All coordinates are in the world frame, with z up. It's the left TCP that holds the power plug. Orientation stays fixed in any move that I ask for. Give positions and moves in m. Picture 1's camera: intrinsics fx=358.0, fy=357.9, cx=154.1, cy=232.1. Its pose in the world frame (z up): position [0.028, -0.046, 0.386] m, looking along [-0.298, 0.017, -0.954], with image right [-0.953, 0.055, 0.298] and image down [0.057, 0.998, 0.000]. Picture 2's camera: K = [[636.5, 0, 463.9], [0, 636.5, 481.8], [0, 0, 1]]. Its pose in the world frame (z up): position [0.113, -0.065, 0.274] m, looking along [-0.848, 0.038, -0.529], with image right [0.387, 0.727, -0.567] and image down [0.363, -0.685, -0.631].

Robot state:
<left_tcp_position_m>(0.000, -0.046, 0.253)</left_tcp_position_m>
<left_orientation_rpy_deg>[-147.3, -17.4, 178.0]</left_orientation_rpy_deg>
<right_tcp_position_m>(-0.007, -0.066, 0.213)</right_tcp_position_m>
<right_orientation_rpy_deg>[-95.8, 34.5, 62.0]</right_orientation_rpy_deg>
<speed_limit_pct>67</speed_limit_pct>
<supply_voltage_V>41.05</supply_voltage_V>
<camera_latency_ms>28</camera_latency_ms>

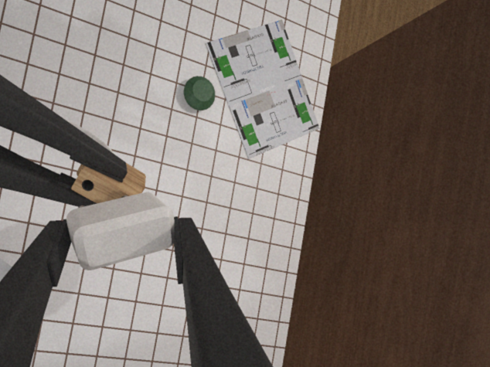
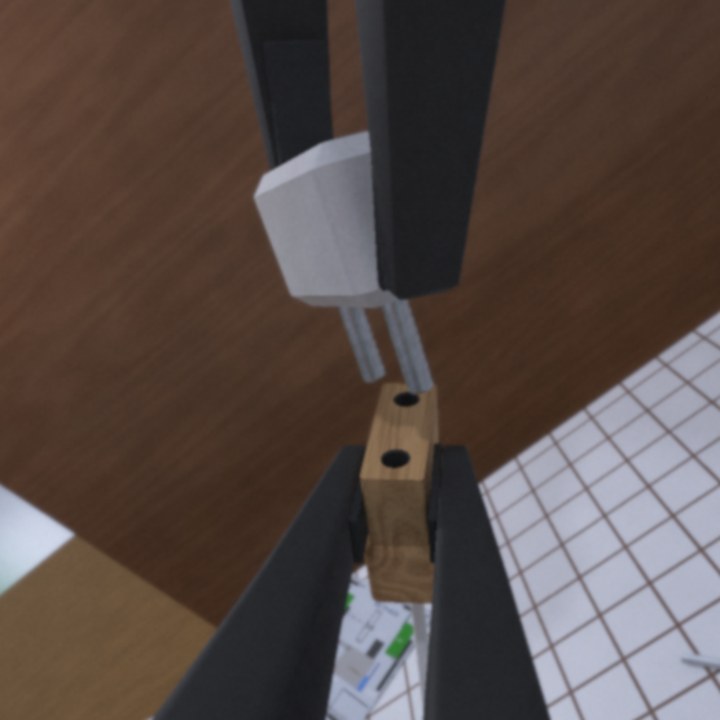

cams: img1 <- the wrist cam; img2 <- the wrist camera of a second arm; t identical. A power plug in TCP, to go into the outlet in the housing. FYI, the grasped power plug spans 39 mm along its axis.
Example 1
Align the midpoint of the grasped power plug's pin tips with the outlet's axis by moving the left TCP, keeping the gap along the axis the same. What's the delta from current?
(0.000, 0.000, 0.000)
